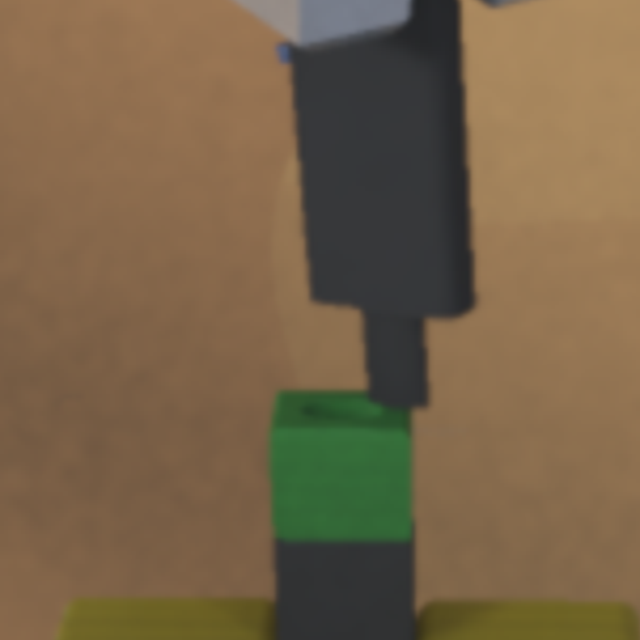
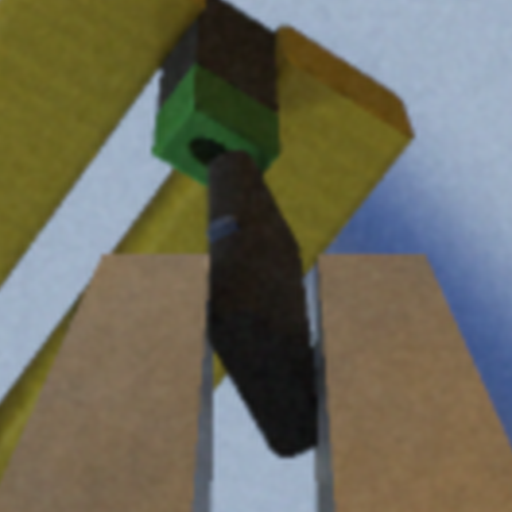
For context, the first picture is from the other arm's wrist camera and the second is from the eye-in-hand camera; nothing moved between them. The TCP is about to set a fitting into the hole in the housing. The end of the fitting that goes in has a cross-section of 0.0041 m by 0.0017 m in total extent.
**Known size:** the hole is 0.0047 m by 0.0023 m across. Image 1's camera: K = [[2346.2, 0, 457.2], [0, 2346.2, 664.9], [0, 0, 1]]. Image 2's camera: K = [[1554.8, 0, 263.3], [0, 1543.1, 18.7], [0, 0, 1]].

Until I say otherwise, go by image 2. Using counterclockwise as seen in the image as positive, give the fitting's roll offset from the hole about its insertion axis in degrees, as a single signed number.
-29

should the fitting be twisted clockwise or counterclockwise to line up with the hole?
counterclockwise

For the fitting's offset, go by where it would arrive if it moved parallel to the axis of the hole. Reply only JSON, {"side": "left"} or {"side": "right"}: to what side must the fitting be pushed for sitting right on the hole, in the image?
{"side": "left"}

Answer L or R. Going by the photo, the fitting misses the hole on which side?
R

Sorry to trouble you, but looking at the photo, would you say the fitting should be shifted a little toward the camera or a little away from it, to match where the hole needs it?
toward

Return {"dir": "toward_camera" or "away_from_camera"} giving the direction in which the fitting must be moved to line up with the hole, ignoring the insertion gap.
{"dir": "toward_camera"}

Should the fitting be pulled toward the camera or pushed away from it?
pulled

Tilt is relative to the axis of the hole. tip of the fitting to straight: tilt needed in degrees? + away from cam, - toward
-7°

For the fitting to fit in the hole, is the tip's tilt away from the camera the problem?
Yes

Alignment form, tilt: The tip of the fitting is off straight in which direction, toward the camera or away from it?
The tip is off straight by 7° away from the camera.

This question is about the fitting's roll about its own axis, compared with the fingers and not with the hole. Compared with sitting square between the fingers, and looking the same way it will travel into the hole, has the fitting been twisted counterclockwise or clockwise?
counterclockwise
